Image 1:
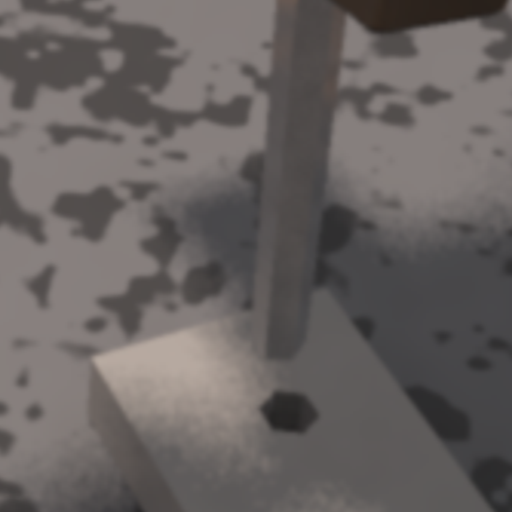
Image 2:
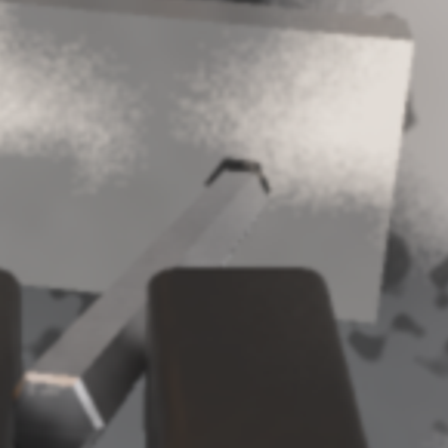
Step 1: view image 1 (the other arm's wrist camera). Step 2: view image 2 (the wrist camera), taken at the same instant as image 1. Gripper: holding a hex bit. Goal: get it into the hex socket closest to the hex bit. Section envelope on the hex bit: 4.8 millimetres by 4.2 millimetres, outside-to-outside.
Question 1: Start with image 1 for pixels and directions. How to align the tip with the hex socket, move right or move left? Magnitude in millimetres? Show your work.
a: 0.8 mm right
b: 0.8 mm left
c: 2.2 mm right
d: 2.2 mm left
Tip at [277, 342], hex socket at [289, 412]
Gap along the axis ≈ 10.5 mm
Pushed straight in, it lands at [262, 420]
Its miss has a component of 24.1 px left
Scale that way ≈ 11.0 px/mm
Offset = 24.1 / 11.0 = 2.2 mm
So: c
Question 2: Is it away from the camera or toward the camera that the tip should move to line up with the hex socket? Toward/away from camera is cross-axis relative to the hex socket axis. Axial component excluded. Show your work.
Image 1: tip at [277, 342], hex socket at [289, 412]
Image 2: tip at [238, 197], hex socket at [238, 186]
Let g be the gap along the axis, d the offset away from image 1's camera, and s the offset to the right in image 1
s ≈ -2.2 mm
In image 1 it looks 5.8 mm out along the axis: 0.67 g + 0.74 d + 0.01 s = 5.8
In image 2 it looks 0.1 mm across the axis (right is positive): 0.78 d - 0.62 s = 0.1
Solving: g = 10.5 mm, d = -1.6 mm
So: away
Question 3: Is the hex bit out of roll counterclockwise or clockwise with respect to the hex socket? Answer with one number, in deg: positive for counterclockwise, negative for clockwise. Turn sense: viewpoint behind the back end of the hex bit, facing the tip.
4
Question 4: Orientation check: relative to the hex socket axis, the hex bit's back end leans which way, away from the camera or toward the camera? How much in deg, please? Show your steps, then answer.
If it were straight, the hex bit would be seen about 44° from end-on
It's seen about 33° from end-on
Its back end leans 44 - 33 = 11° toward the camera, so its tip points away from the camera
So: toward, 11°
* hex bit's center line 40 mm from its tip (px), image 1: [309, 26]
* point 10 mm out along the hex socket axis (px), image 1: [304, 337]
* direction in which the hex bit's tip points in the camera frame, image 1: [0.10, 0.51, 0.85]
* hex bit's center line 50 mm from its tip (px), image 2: [102, 359]
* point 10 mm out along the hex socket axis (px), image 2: [235, 227]
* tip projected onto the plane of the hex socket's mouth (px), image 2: [241, 156]
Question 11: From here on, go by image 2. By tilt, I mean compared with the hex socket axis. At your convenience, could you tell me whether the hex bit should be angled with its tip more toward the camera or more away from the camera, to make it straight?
Toward
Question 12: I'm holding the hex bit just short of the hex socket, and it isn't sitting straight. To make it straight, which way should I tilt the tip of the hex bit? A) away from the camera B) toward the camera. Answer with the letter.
B
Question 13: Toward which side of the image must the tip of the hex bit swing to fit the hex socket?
Left
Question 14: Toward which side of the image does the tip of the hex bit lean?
Right
